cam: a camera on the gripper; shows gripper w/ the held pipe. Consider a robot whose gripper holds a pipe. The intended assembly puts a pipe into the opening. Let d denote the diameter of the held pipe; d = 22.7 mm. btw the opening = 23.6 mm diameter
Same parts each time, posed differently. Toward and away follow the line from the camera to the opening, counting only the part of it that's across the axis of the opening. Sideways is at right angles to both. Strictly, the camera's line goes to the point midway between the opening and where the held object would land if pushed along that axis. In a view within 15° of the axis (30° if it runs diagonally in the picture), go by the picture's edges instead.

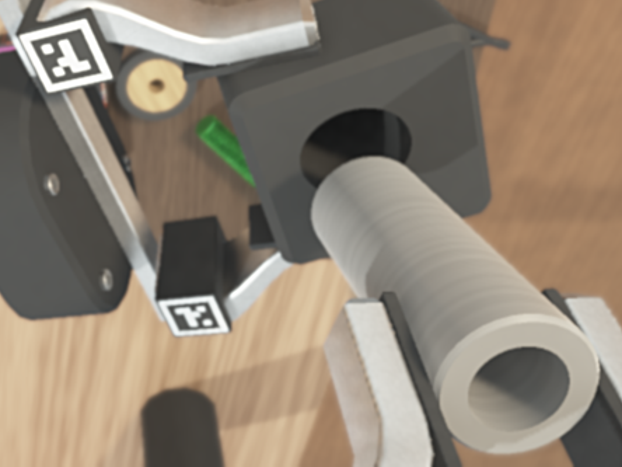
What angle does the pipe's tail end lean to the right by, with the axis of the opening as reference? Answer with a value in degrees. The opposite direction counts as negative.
8
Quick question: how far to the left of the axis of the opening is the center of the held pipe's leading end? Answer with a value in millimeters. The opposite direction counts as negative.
3.2
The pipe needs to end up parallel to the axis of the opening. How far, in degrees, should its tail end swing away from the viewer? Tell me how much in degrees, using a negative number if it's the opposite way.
13
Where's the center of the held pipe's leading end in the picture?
(367, 208)
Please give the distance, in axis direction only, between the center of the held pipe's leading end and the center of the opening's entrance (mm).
10.4 mm

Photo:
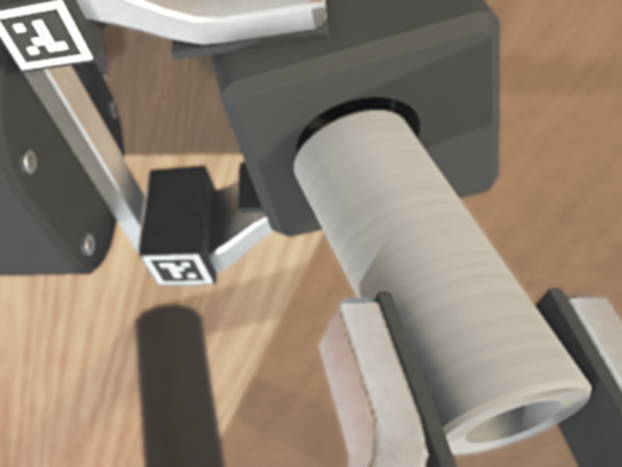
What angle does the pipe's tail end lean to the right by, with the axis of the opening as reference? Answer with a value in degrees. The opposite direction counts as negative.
8
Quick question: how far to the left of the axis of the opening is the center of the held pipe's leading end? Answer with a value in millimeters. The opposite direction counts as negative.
2.1
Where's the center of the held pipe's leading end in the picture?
(350, 151)
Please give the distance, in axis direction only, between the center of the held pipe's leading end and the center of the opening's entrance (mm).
2.4 mm

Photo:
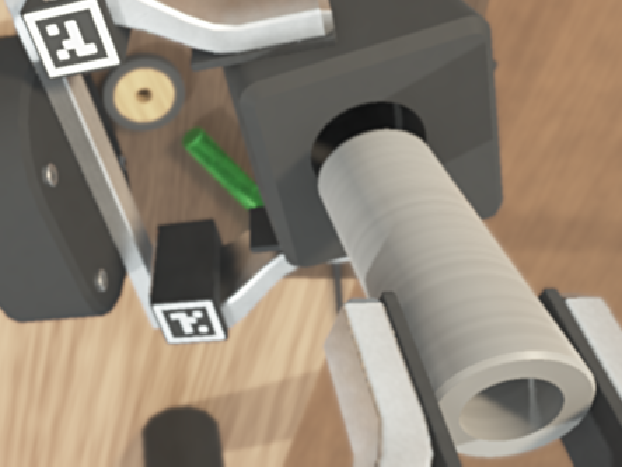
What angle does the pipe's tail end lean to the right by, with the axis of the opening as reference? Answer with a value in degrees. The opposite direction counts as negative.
-1
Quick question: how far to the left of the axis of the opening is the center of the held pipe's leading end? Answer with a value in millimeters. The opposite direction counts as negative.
1.6
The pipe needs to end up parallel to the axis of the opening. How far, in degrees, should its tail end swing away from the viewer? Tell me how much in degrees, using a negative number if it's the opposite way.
1
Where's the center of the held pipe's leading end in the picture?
(375, 176)
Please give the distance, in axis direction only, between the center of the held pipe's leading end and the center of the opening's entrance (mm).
5.5 mm

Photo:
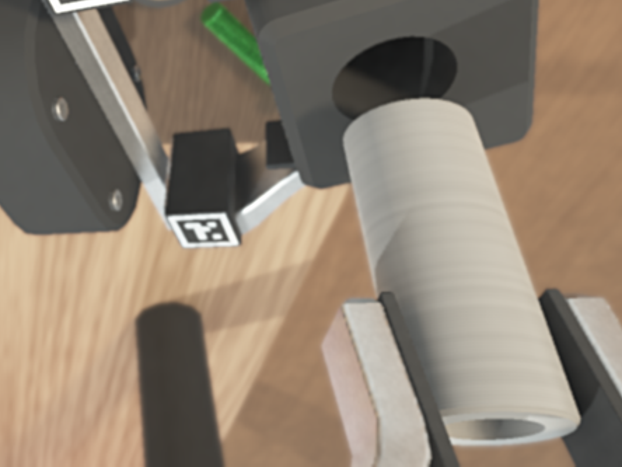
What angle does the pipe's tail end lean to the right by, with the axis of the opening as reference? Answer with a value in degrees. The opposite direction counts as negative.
-9
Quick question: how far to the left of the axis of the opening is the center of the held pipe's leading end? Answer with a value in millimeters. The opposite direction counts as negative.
2.1
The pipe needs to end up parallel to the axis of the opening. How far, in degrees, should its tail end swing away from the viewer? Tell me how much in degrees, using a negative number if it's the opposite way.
-5
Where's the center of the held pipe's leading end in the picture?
(406, 134)
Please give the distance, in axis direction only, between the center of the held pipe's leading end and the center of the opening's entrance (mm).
9.2 mm

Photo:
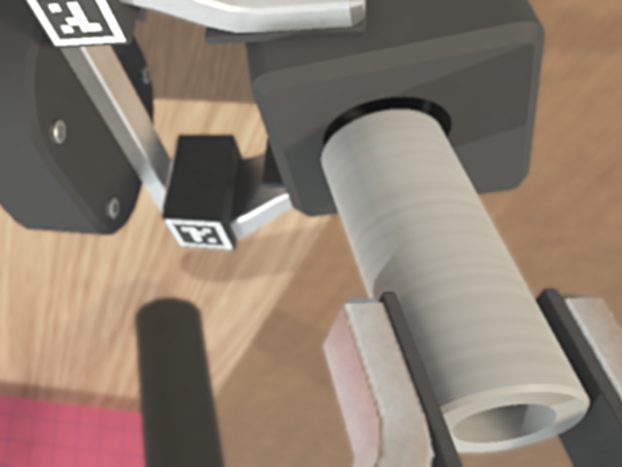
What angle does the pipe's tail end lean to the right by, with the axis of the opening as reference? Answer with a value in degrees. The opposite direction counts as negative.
7
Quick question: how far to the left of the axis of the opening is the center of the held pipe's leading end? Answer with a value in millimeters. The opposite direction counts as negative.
1.6
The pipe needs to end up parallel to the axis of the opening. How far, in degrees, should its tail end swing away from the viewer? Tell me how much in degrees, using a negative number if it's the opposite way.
4
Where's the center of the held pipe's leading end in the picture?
(381, 150)
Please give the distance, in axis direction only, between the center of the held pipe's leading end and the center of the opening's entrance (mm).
2.9 mm

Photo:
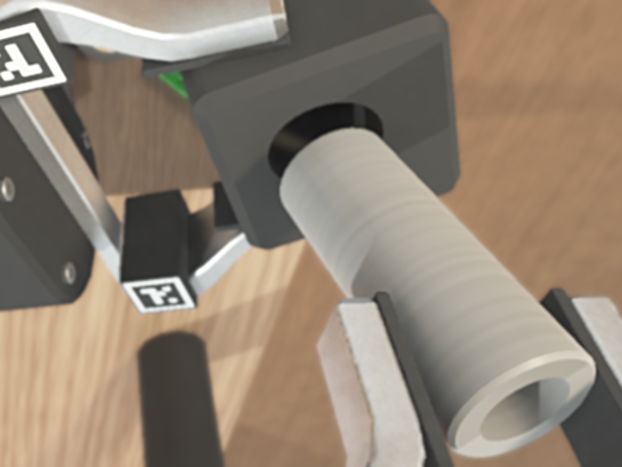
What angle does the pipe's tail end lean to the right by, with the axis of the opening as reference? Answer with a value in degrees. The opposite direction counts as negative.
10
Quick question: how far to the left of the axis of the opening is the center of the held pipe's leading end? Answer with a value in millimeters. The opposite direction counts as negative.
1.2
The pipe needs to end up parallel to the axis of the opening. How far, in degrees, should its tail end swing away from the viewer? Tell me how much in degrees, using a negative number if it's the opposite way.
2
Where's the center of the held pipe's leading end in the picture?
(333, 175)
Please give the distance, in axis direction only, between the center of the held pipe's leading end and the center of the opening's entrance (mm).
5.6 mm

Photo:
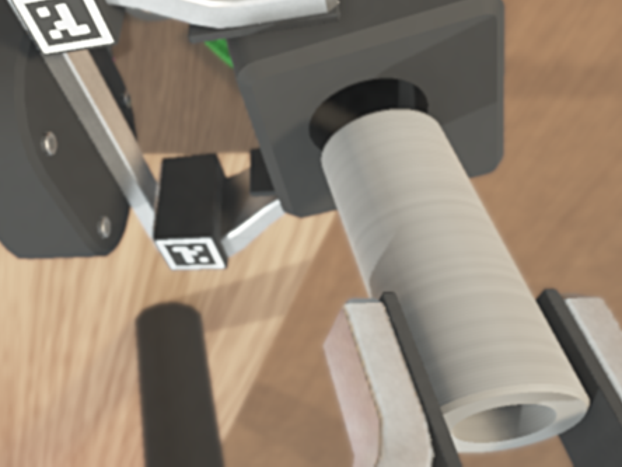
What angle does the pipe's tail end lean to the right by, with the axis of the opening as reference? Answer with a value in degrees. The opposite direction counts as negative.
0
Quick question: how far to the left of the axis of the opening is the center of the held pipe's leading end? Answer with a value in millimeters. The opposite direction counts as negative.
0.0
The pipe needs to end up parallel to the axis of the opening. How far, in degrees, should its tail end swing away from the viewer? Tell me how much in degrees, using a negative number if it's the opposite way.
0
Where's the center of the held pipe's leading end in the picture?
(381, 150)
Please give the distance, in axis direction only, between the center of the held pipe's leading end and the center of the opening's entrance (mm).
7.9 mm
